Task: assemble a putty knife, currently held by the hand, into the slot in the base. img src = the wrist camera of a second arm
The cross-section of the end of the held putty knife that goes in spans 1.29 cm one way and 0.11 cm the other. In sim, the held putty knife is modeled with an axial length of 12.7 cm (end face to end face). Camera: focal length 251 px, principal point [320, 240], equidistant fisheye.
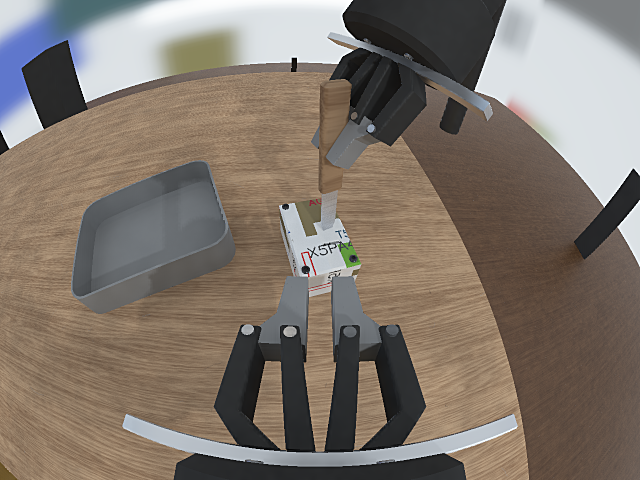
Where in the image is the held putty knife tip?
[327, 228]
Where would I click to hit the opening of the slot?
[331, 242]
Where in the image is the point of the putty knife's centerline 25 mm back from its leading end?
[328, 209]
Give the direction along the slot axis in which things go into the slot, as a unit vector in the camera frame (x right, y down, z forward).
[-0.07, 0.61, 0.79]
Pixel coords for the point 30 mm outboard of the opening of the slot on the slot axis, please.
[335, 218]
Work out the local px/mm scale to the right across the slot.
1.2
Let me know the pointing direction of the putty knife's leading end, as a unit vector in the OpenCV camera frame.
[-0.02, 0.58, 0.81]
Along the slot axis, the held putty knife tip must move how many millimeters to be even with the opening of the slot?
0.4 mm
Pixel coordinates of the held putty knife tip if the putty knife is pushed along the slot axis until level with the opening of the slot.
[327, 229]
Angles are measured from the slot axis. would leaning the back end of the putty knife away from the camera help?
yes
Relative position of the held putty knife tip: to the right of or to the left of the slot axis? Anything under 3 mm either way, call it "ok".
Left
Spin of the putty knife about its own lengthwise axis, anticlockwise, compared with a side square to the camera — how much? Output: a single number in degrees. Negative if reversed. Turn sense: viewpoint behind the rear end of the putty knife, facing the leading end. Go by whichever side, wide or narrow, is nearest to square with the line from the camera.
+29
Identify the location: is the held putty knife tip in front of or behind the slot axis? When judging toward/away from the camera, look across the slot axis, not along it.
Behind
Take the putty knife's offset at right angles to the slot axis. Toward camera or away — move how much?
14.1 mm toward the camera.
